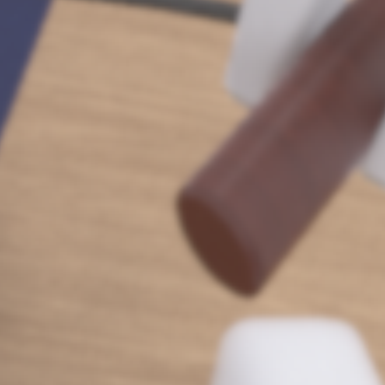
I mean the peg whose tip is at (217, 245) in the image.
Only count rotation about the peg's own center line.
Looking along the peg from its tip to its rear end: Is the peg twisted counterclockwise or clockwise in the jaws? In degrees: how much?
32° clockwise

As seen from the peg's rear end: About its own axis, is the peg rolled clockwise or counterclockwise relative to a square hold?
counterclockwise

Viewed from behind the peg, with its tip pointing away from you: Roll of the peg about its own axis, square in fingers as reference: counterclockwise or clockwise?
counterclockwise
